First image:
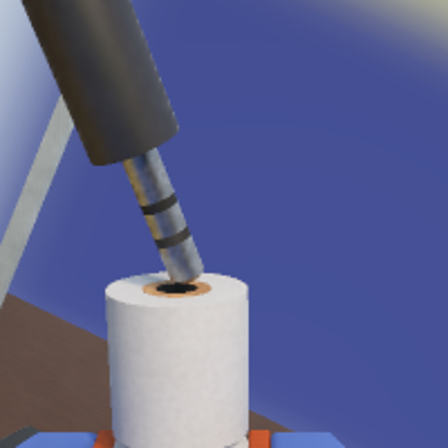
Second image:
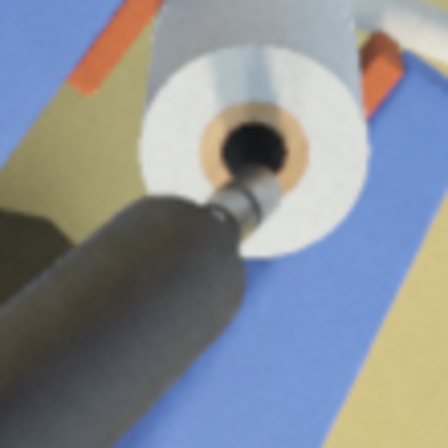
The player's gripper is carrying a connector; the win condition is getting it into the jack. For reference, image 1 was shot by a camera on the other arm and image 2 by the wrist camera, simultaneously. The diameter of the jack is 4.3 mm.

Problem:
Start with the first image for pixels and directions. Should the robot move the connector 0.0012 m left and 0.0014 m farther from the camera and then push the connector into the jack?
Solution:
No. Swing the connector's tail end 20° right and 7° farther from the camera, pivoting on its tip. Then make that move, and guide it straight in.
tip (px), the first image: (189, 278)
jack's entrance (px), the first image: (176, 288)
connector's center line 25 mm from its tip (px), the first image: (87, 27)
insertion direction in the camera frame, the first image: [0.00, 0.93, 0.38]
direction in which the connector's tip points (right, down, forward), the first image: [0.33, 0.81, 0.48]
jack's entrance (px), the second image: (254, 152)
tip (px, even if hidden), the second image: (258, 189)
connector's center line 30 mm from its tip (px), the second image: (52, 382)
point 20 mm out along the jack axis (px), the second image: (253, 306)
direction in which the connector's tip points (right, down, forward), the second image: [0.36, -0.12, 0.93]
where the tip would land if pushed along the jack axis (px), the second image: (258, 180)
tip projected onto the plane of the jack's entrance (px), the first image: (189, 291)

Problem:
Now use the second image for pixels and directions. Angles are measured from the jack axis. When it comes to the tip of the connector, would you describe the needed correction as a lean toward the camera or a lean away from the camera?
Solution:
Toward

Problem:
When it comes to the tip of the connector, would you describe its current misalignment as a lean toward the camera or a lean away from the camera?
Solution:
Away
